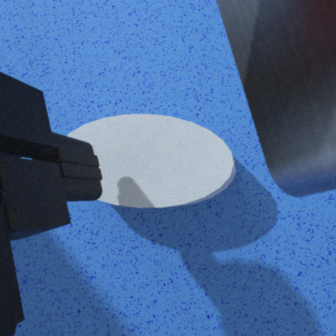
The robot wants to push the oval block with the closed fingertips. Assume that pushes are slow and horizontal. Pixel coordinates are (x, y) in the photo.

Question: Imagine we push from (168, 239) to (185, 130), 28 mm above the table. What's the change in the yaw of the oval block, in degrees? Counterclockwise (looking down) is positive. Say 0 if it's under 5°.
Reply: 54
